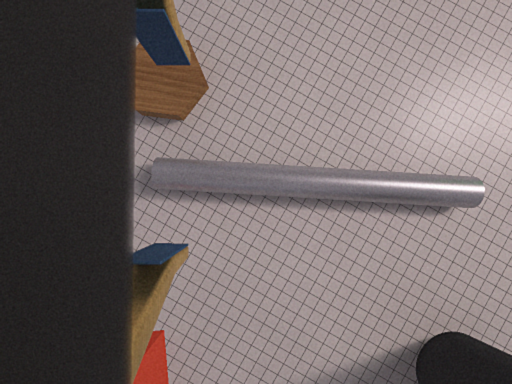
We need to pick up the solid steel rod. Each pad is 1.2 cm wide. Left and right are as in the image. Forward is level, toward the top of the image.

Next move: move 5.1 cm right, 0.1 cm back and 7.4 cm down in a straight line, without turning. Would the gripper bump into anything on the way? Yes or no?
No
